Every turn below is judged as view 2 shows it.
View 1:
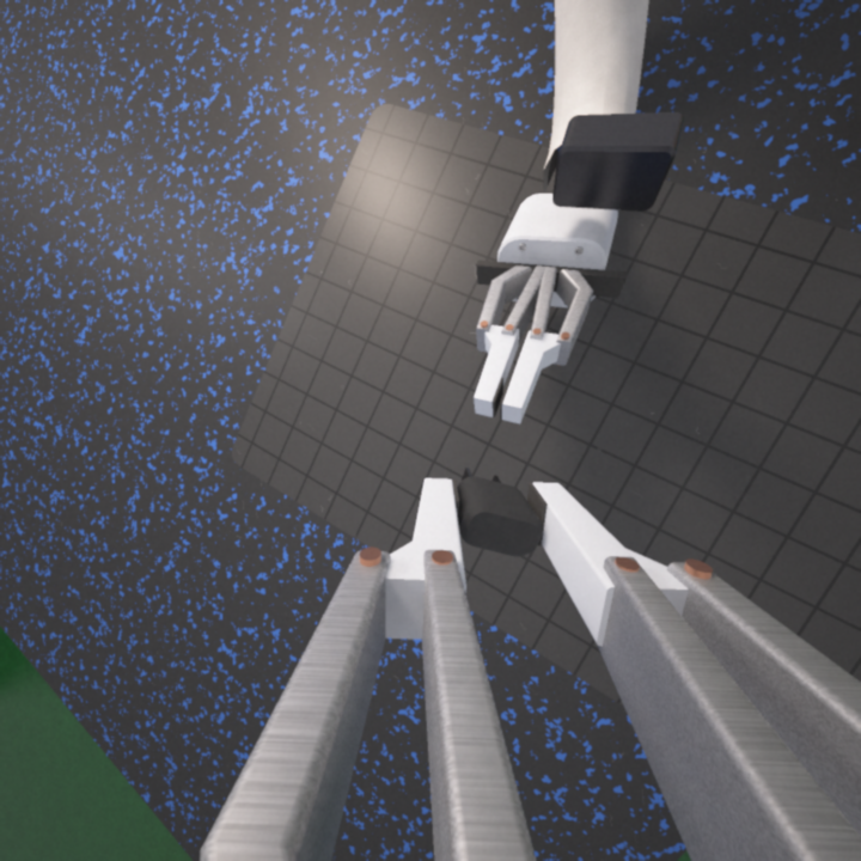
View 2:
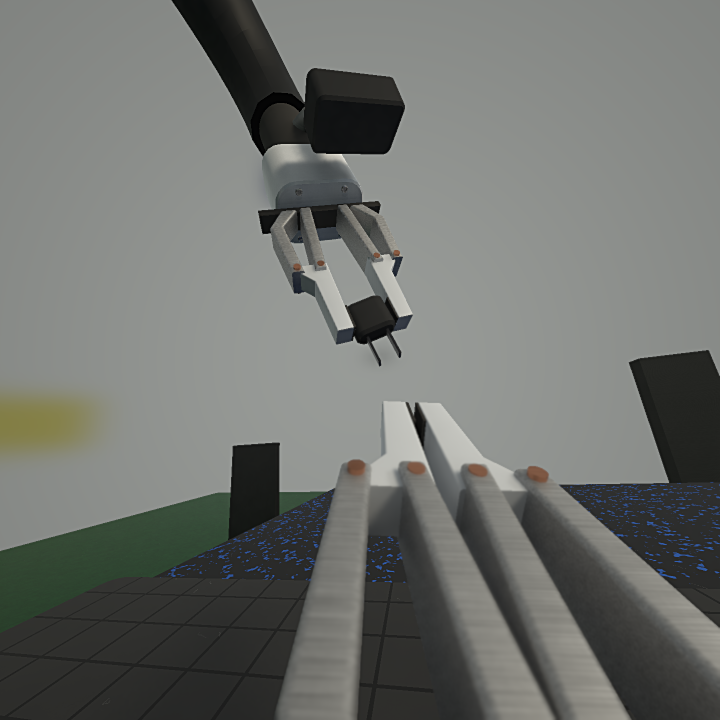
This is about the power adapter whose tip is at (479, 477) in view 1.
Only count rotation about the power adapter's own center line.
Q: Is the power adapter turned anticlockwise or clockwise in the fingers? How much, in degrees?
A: 15° anticlockwise
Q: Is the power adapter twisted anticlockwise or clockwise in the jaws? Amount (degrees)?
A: 15° anticlockwise
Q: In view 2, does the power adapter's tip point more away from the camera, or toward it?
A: Toward
